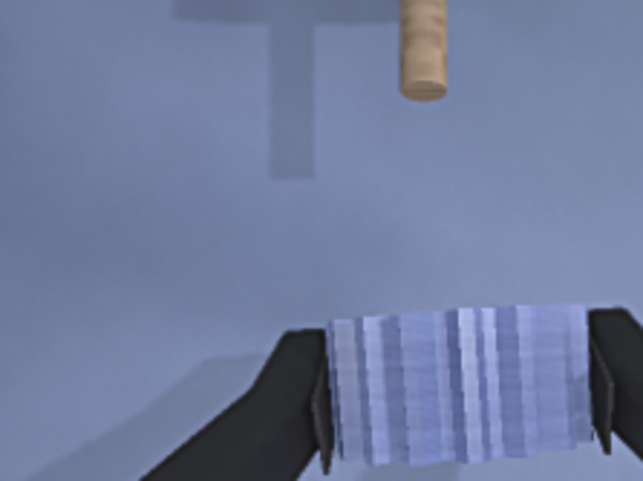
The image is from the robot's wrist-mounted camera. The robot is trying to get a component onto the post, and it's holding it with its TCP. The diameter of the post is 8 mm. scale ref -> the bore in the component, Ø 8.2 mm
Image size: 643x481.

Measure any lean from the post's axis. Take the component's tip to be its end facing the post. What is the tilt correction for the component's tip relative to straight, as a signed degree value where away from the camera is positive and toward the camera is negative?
+7°
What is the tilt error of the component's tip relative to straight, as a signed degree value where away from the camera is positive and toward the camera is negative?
-7°
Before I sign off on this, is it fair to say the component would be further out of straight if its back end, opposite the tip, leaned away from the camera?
Yes
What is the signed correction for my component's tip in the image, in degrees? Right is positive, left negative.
3°
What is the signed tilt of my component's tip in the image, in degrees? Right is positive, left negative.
-3°
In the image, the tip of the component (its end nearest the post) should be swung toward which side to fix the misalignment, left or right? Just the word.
right
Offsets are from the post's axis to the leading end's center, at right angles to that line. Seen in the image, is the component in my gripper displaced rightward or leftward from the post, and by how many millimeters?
Rightward, 4.8 mm
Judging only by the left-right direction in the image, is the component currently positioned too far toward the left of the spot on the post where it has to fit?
No
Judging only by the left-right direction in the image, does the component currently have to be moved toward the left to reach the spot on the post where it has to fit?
Yes
